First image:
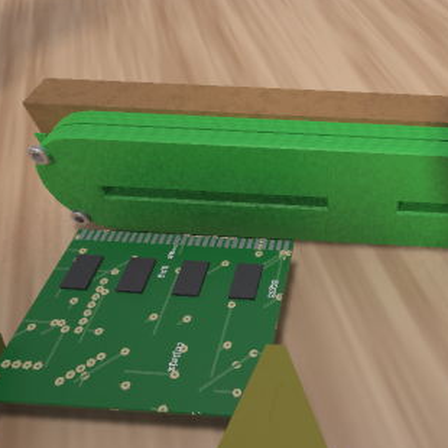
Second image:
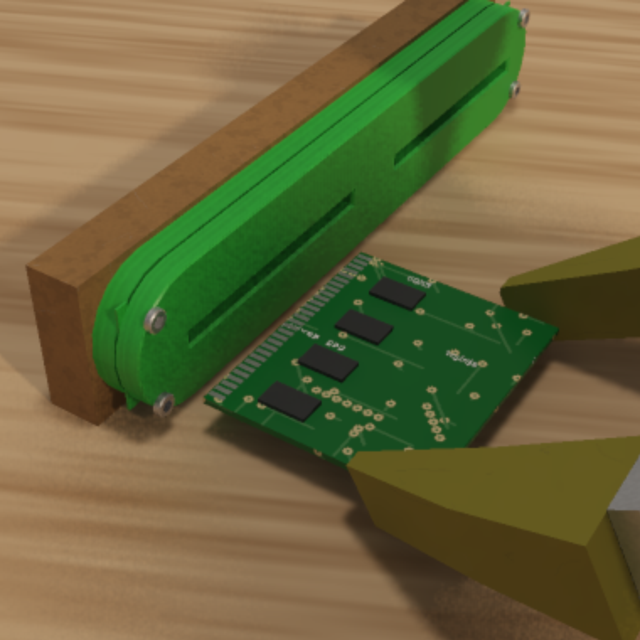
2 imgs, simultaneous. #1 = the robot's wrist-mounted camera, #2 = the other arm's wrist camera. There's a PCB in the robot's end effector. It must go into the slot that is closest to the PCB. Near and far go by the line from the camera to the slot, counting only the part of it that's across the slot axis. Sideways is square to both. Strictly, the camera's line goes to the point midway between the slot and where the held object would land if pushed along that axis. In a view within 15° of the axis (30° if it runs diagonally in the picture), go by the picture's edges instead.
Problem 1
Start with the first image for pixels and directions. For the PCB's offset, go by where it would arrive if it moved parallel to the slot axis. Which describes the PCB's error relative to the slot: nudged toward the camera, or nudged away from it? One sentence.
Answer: It's nudged away from the camera.
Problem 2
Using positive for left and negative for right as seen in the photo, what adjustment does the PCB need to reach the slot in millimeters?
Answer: -2.8 mm
